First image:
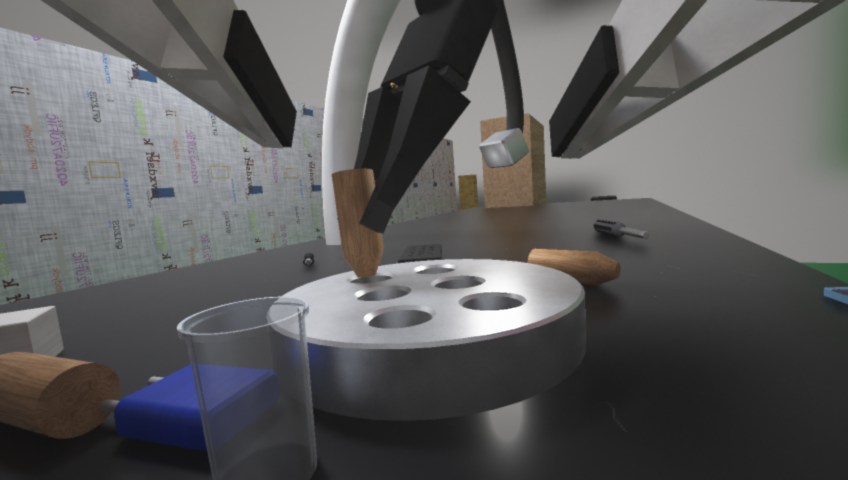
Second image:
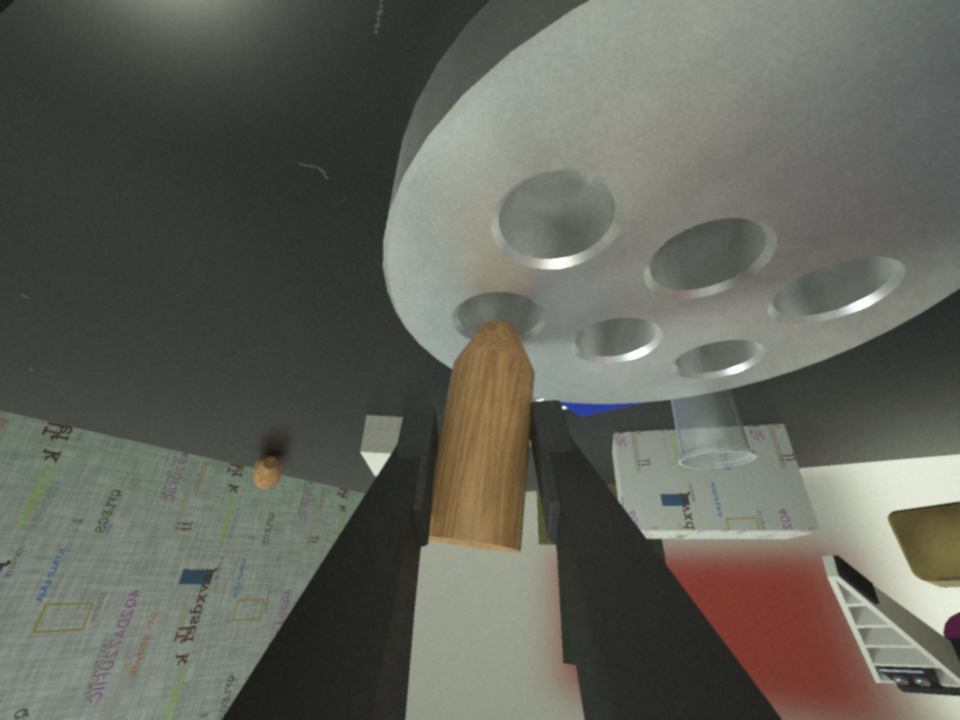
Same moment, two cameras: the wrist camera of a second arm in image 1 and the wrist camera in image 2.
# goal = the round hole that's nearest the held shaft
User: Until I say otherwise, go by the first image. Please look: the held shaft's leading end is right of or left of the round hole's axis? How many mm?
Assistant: 3 mm left
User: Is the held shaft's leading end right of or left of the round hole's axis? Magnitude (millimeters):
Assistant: 3 mm left
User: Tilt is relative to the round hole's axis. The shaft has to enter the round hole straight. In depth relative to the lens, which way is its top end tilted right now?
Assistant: Away from the lens
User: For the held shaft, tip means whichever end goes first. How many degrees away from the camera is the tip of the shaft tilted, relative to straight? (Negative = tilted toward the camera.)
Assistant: -5.6°
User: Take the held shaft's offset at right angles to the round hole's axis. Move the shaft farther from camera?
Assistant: Yes
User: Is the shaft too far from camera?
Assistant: No
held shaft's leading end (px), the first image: [366, 276]
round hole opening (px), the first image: [371, 277]
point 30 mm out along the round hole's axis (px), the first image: [366, 232]
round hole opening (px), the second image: [498, 321]
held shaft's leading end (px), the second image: [499, 329]
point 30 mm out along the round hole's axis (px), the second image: [498, 404]
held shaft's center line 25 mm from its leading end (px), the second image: [490, 396]
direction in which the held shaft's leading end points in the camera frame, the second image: [0.13, -0.88, 0.47]
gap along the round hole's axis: 2 mm
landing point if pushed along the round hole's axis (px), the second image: [499, 326]
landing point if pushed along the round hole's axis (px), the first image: [366, 278]
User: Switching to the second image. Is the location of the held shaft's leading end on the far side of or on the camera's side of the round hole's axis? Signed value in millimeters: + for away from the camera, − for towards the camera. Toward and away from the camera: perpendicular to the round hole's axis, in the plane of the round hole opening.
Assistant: +3
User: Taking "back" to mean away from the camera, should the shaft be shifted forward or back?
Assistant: forward
